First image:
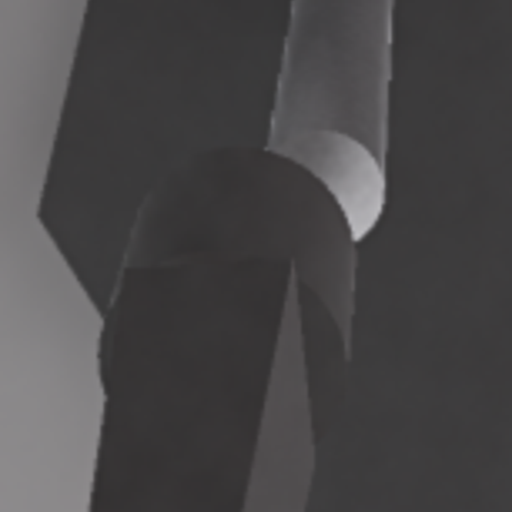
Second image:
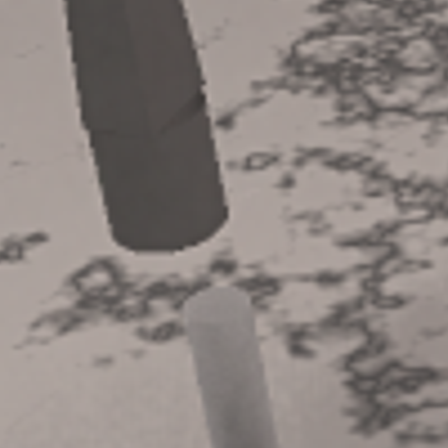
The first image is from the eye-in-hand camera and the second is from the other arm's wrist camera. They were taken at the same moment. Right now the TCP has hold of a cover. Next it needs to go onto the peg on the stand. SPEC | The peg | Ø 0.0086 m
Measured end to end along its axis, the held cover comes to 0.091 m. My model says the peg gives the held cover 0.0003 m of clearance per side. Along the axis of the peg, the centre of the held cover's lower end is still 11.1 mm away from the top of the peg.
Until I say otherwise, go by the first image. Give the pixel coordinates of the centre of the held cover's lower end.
[244, 254]
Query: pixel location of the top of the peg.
[322, 191]
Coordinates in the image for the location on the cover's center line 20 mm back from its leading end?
[217, 397]
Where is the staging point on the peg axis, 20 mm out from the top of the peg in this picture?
[307, 315]
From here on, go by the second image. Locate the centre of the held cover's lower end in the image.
[169, 223]
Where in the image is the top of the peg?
[216, 305]
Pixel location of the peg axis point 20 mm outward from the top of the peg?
[187, 166]
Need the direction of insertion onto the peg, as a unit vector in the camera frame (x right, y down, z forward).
[0.11, 0.83, 0.54]
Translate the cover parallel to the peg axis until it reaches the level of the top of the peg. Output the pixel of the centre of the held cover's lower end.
[185, 298]
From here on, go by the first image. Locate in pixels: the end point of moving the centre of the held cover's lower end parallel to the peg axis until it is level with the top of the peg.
[256, 189]
